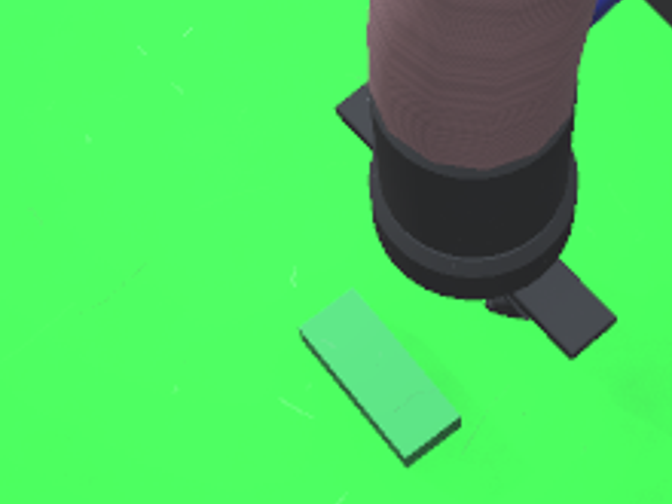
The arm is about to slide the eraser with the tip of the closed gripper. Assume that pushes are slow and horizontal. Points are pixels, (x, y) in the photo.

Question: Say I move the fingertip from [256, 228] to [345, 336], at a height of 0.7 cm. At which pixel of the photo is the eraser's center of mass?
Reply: [379, 377]

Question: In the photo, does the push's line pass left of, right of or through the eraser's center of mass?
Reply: Through it

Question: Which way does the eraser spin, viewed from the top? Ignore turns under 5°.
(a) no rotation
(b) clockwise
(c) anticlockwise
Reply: a
